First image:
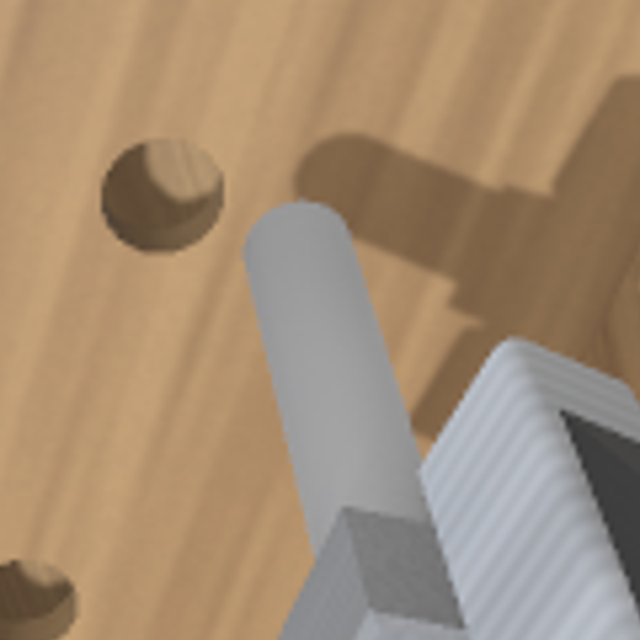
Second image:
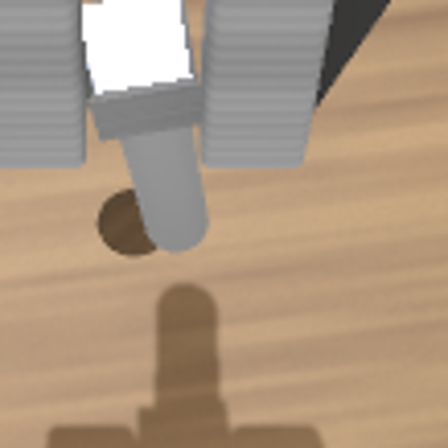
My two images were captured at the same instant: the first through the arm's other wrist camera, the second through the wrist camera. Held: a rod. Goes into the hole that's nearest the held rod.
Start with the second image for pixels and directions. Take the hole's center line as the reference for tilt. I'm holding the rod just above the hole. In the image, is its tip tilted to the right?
Yes
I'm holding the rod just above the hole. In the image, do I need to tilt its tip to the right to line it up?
No
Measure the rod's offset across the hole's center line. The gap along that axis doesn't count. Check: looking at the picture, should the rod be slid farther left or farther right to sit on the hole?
Farther left
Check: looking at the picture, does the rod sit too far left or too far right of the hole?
Too far right
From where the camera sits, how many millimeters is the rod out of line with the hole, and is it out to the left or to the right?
4 mm, to the right
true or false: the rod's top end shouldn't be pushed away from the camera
false
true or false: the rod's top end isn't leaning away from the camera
true
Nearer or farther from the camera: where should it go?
farther
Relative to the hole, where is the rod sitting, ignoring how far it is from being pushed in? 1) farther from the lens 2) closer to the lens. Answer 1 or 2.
2
